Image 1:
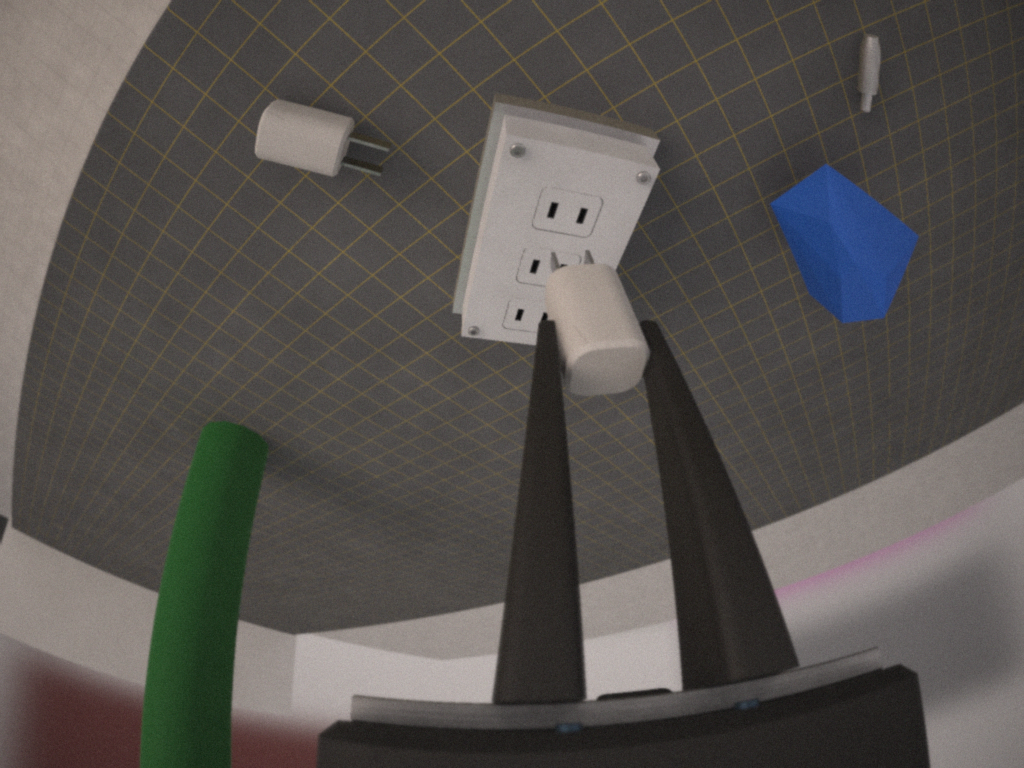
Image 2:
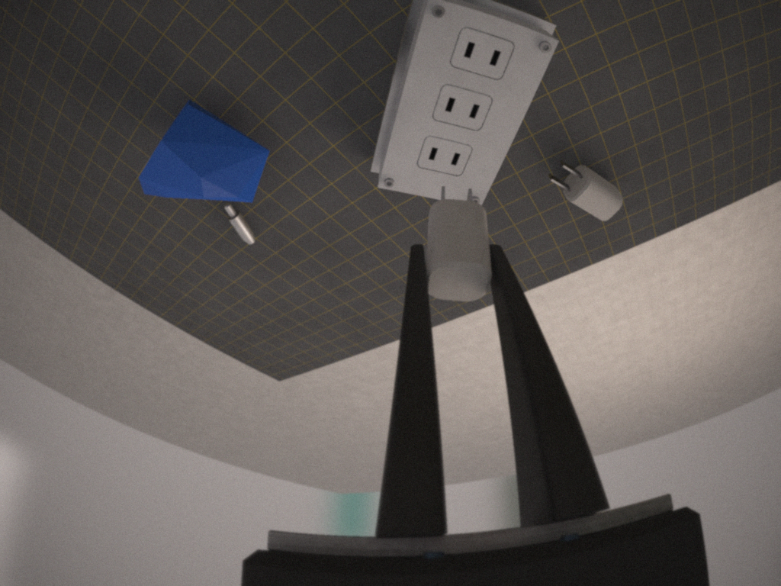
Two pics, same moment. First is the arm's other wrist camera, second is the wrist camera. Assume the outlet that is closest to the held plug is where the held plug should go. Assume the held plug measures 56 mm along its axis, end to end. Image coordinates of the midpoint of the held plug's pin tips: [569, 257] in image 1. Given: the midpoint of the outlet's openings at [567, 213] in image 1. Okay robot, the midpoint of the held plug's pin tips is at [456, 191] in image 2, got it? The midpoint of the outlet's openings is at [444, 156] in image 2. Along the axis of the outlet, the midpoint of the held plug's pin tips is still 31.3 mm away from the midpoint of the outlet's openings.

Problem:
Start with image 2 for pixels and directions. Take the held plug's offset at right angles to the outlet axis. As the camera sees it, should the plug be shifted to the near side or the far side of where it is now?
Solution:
the near side
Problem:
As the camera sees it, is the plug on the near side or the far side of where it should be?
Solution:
the far side
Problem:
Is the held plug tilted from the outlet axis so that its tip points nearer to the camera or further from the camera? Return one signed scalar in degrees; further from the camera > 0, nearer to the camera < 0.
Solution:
0
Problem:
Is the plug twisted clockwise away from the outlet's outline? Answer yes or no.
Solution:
No
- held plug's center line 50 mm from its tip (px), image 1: [603, 356]
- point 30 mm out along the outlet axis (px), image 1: [577, 255]
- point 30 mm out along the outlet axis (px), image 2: [449, 189]
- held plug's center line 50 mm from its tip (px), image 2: [457, 271]
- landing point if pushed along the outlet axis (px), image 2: [450, 157]
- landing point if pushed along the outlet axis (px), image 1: [559, 212]
